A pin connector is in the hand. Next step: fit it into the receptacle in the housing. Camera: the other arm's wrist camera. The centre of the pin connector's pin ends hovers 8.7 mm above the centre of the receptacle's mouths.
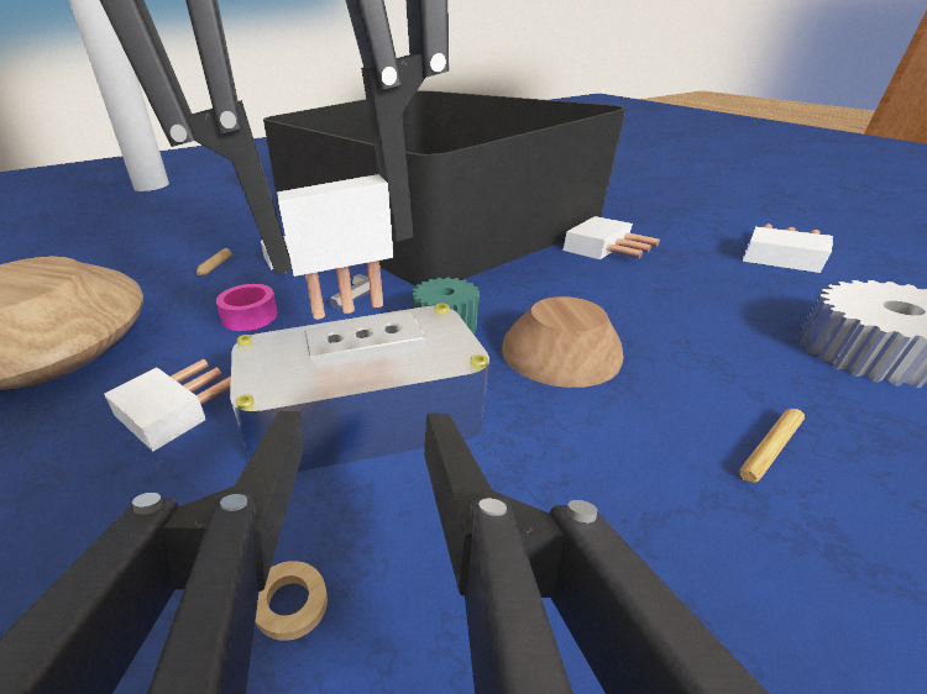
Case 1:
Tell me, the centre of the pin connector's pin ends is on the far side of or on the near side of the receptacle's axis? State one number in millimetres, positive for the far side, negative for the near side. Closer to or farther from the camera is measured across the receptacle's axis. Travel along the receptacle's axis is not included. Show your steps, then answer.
Bottom at x=348, y=310, receptacle at x=363, y=332
Gap along the axis ≈ 8.7 mm
Pushed straight in, it lands at x=350, y=329
Its miss has a component of 4.7 px to the far side
Scale that way ≈ 1.25 px/mm
Offset = 4.7 / 1.25 = 3.8 mm
So: 3.8
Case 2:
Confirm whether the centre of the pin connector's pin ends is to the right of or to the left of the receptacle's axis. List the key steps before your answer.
Bottom at x=348, y=310, receptacle at x=363, y=332
Gap along the axis ≈ 8.7 mm
Pushed straight in, it lands at x=350, y=329
Its miss has a component of 12.7 px left
Scale that way ≈ 2.44 px/mm
Offset = 12.7 / 2.44 = 5.2 mm
So: Left
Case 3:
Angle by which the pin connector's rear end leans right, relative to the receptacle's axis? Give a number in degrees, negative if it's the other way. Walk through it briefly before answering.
Bottom at x=348, y=310
30 mm back along its center line: x=337, y=236
If it were straight, that would be at x=341, y=236
The difference has a component of 3.3 px left
At about 2.75 px/mm, that's 3.3 / 2.75 = 1.2 mm
Its rear end leans asin(1.2 / 30) = 2° that way, so its bottom points right
So: -2
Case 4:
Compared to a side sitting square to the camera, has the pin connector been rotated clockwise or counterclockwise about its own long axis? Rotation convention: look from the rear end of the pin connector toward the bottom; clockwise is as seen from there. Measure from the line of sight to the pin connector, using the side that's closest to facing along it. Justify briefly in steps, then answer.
Across its bottom, its midline runs from x=313, y=317 to x=382, y=303
Square to the camera, that would run from x=313, y=315 to x=383, y=305
So it's rolled about 6° counterclockwise
So: Counterclockwise
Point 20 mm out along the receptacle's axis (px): x=359, y=287
